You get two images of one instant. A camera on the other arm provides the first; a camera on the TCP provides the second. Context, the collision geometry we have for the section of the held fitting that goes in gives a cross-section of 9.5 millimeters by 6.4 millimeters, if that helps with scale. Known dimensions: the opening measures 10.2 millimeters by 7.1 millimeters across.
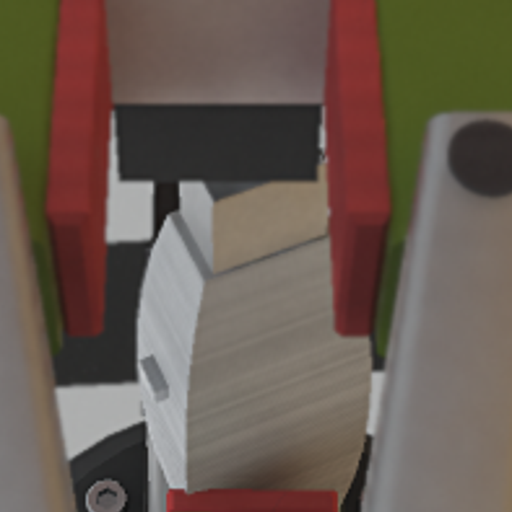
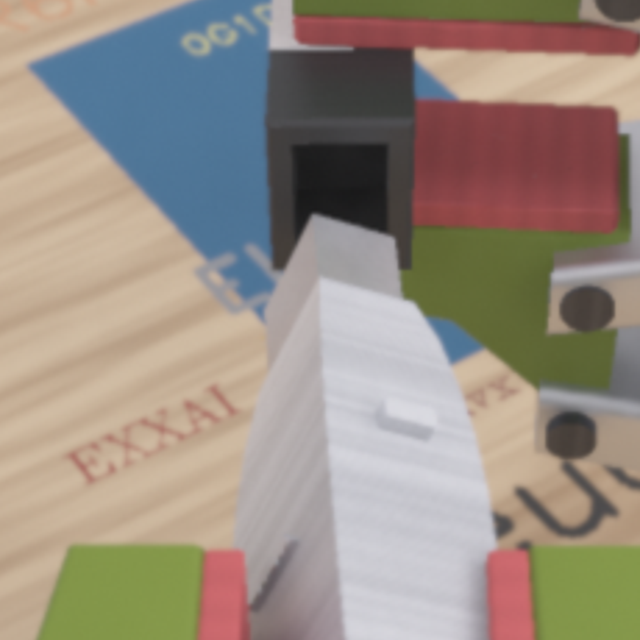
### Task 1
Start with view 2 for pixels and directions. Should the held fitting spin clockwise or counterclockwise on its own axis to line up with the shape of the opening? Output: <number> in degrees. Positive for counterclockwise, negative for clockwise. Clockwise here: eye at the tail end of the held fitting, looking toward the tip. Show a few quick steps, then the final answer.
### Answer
Across its tip, its midline runs from (289, 260) to (365, 281)
Matched to the opening, that would run from (286, 273) to (369, 268)
So it's rolled about 23° clockwise
=> 23

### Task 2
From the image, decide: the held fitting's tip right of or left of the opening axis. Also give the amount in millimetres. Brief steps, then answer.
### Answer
Tip at (327, 271), opening at (340, 201)
Gap along the axis ≈ 4.8 mm
Pushed straight in, it lands at (328, 229)
Its miss has a component of 11.3 px left
Scale that way ≈ 13.4 px/mm
Offset = 11.3 / 13.4 = 0.8 mm
=> Left, 0.8 mm

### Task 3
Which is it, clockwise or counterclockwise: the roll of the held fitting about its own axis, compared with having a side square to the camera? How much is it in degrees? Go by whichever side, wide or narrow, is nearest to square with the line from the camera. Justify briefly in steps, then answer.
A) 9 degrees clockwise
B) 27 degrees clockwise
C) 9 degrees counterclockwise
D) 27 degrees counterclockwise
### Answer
Across its tip, its midline runs from (289, 260) to (365, 281)
Square to the camera, that would run from (286, 275) to (369, 267)
So it's rolled about 27° clockwise
=> B

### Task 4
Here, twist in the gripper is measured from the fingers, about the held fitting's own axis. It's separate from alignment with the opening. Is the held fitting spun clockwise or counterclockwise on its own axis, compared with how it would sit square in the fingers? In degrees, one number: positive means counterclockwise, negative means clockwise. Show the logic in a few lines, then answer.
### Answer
Across its tip, its midline runs from (289, 260) to (365, 281)
Square in the fingers, that would run from (286, 273) to (369, 268)
So it's rolled about 24° clockwise
=> -24

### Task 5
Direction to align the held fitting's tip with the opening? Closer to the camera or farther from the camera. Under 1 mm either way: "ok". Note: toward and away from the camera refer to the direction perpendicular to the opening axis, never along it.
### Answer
Closer

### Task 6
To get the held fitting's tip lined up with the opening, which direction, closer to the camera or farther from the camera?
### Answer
Closer
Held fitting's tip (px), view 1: (252, 154)
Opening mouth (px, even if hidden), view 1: (217, 124)
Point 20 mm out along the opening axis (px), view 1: (218, 276)
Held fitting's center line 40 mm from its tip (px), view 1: (253, 448)
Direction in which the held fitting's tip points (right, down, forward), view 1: [-0.03, -0.76, -0.65]
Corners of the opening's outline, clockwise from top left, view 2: (291, 144), (389, 143), (387, 254), (294, 255)
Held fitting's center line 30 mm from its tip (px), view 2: (356, 584)
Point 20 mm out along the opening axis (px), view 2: (337, 388)
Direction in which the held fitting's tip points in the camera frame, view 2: [-0.04, -0.78, 0.63]
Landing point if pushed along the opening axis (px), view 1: (253, 114)

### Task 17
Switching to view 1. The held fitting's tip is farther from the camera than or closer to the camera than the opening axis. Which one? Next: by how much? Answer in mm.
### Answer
Farther, 1.0 mm

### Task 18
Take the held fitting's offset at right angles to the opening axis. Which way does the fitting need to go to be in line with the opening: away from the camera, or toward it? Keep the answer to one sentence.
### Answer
It needs to go toward the camera.
